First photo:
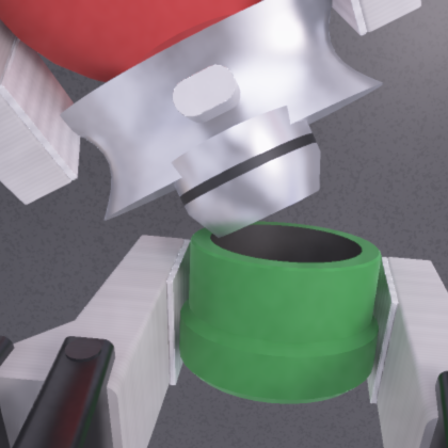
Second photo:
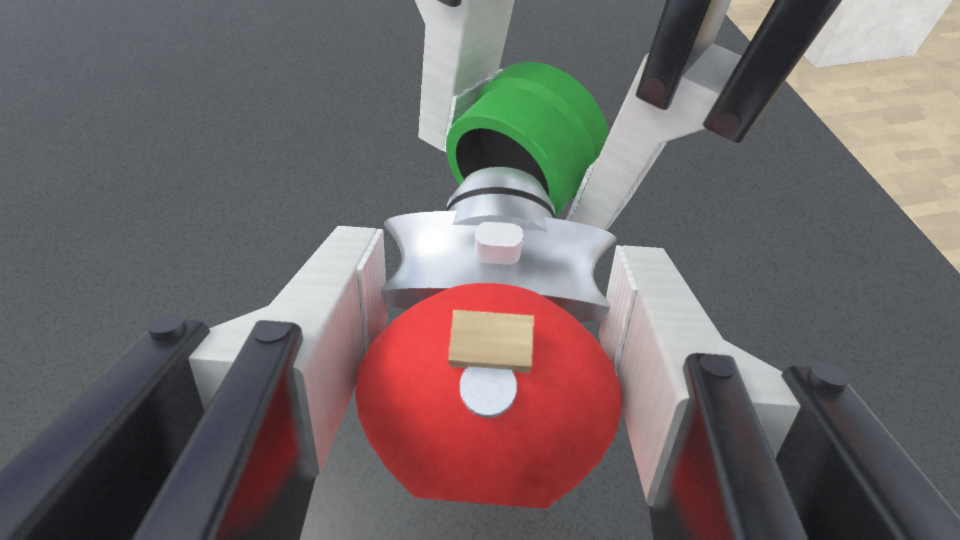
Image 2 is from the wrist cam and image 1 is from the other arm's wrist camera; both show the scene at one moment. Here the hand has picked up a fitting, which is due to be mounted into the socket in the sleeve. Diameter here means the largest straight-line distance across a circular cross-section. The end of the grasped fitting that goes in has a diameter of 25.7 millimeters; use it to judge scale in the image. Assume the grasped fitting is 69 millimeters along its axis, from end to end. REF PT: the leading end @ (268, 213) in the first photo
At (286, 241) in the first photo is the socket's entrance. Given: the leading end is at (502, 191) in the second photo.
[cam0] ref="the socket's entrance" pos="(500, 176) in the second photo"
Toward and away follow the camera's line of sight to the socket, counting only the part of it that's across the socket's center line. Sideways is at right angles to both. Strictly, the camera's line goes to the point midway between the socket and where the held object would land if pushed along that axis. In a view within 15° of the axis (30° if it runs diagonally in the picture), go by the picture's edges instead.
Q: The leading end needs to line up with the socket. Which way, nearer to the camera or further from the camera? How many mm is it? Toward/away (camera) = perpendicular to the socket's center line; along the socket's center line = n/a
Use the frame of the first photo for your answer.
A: Further, 1.6 mm
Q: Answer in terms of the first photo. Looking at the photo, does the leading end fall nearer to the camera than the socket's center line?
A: Yes
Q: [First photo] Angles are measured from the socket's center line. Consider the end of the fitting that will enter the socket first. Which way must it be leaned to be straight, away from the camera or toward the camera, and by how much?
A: Away from the camera, 8°
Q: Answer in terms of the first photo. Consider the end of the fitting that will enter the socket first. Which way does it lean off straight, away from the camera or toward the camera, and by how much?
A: Toward the camera, 8°
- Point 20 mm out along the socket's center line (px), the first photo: (296, 129)
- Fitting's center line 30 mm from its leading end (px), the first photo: (193, 53)
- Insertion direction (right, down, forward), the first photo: [-0.08, 0.95, 0.32]
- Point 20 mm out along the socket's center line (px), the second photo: (454, 227)
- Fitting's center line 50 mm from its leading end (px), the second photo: (487, 398)
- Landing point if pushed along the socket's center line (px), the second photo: (513, 179)
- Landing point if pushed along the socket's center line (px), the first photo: (266, 241)
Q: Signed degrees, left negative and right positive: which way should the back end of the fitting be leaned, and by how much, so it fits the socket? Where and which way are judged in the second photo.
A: -31°
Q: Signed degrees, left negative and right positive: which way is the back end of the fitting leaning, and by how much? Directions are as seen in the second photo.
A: +31°
